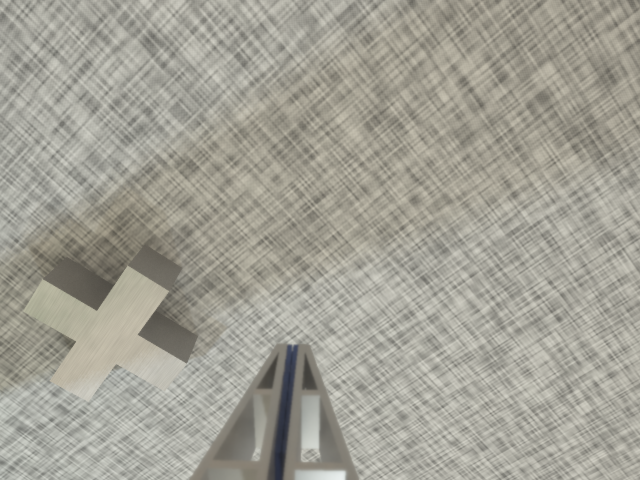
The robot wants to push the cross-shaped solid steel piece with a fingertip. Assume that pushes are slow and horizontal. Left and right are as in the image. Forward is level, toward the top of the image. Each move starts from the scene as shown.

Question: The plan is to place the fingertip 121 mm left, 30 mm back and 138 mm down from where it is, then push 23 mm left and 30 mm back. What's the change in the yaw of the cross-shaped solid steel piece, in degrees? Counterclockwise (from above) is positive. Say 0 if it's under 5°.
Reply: 21

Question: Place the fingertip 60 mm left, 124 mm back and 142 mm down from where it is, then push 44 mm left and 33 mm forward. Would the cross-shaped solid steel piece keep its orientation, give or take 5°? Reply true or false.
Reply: true

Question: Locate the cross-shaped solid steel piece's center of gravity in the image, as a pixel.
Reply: [116, 324]
